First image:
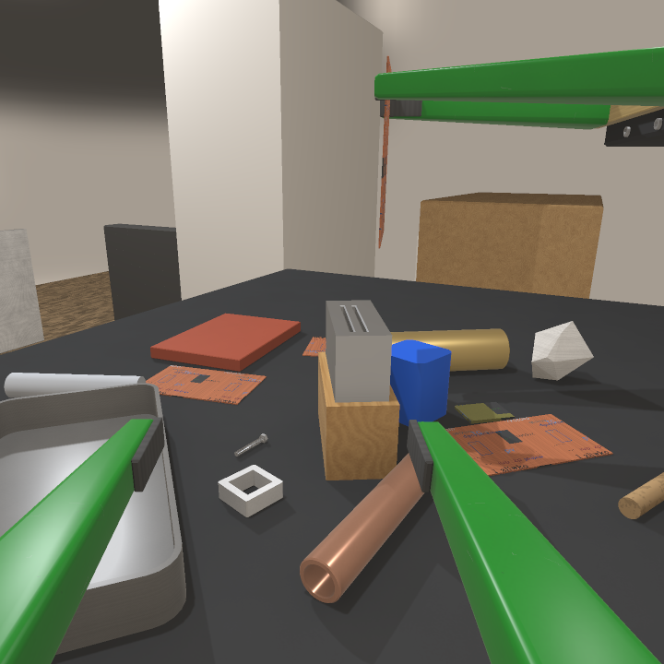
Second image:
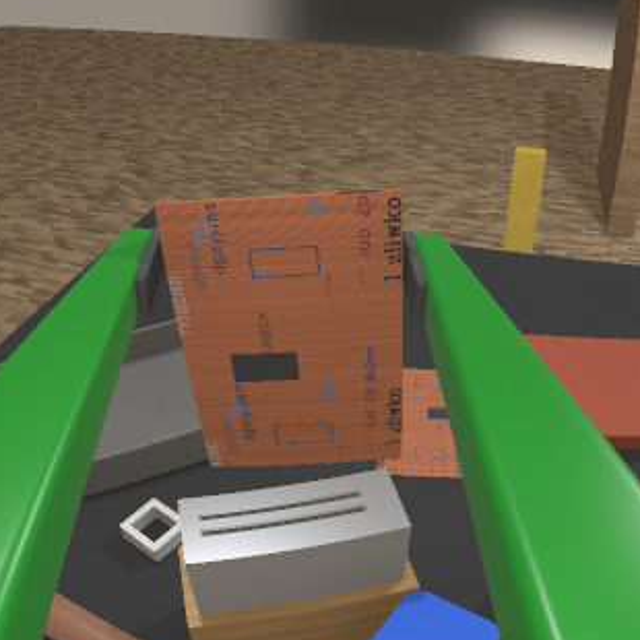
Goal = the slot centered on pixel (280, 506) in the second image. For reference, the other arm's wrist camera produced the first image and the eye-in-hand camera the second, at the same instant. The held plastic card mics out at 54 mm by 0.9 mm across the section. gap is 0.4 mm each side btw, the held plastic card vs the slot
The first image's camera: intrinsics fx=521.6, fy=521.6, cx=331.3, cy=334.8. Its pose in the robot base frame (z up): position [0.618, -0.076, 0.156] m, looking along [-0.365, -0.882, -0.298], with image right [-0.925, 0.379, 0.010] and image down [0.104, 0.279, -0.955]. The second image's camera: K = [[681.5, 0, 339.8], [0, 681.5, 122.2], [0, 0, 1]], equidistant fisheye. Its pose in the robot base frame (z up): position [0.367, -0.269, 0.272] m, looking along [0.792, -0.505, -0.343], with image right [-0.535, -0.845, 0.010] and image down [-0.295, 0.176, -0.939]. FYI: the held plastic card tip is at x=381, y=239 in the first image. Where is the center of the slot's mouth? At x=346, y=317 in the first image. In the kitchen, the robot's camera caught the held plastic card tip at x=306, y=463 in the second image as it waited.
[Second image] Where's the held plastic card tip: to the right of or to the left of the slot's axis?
Right
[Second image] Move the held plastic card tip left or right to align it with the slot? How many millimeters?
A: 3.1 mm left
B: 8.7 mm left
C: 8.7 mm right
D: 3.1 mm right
B
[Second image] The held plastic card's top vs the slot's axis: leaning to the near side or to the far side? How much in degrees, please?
0 degrees
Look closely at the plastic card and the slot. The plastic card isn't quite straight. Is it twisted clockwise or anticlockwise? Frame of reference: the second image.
clockwise
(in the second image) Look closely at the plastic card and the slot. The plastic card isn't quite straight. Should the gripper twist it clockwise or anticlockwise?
anticlockwise
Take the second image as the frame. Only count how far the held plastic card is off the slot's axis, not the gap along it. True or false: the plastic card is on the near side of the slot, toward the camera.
True
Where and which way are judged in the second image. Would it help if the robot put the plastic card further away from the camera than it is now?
Yes
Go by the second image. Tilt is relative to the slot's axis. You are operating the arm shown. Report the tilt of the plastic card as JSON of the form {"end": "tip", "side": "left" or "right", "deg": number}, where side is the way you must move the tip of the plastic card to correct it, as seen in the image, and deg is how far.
{"end": "tip", "side": "left", "deg": 3}
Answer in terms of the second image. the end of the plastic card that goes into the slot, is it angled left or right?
right
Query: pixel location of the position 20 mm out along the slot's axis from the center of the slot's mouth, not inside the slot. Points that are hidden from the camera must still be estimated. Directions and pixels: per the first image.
x=347, y=282
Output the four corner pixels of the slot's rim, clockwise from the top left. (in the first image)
x=341, y=305, x=343, y=305, x=353, y=331, x=350, y=331
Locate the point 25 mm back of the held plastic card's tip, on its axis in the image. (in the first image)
x=383, y=192
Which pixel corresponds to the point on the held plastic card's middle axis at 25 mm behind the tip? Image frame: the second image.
x=298, y=402
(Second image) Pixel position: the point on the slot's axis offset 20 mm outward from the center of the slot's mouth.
x=277, y=470
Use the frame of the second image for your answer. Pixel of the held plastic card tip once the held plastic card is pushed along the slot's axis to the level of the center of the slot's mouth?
x=309, y=546
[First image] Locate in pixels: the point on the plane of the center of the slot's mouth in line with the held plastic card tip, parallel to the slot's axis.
x=378, y=314
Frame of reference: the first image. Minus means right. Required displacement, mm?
17.8 mm
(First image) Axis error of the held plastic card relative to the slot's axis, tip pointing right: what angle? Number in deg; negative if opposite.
0
